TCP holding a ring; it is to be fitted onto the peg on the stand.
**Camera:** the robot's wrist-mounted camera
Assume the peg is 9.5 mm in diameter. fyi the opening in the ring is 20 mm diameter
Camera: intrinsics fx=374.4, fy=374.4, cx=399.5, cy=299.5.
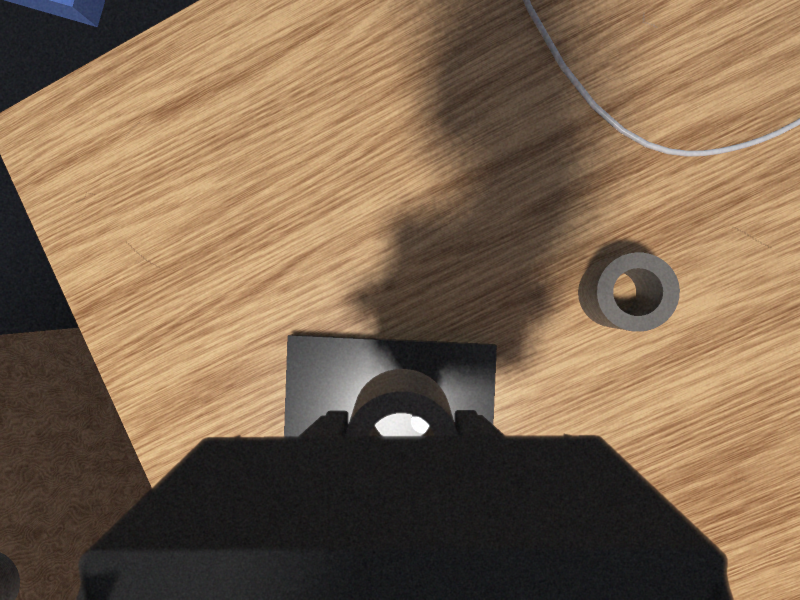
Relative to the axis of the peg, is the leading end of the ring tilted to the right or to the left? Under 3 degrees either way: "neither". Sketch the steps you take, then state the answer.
Leading end at (401, 415)
10 mm back along its center line: (401, 429)
If it were straight, that would be at (399, 425)
The difference has a component of 2.5 px to the right
At about 3.16 px/mm, that's 2.5 / 3.16 = 0.8 mm
Its back end leans asin(0.8 / 10) = 5° that way, so its leading end points to the left
Answer: left
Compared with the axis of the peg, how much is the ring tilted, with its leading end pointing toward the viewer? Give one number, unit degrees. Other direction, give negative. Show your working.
If it were straight, the ring would be seen about 18° from end-on
It's seen about 25° from end-on
Its back end leans 25 - 18 = 7° away from the viewer, so its leading end points toward the viewer
Answer: 7
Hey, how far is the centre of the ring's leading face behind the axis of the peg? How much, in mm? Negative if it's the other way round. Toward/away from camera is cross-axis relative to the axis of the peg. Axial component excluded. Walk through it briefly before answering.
Leading end at (401, 415), peg at (423, 421)
Gap along the axis ≈ 22.2 mm
Pushed straight on, it lands at (405, 397)
Its miss has a component of 21.1 px toward the viewer
Scale that way ≈ 2.48 px/mm
Offset = 21.1 / 2.48 = 8.5 mm
Answer: -8.5
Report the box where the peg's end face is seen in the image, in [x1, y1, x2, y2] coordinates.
[411, 409, 435, 433]
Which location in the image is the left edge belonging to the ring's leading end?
(353, 410)
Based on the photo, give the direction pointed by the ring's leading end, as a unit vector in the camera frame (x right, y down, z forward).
[0.01, -0.14, 0.99]
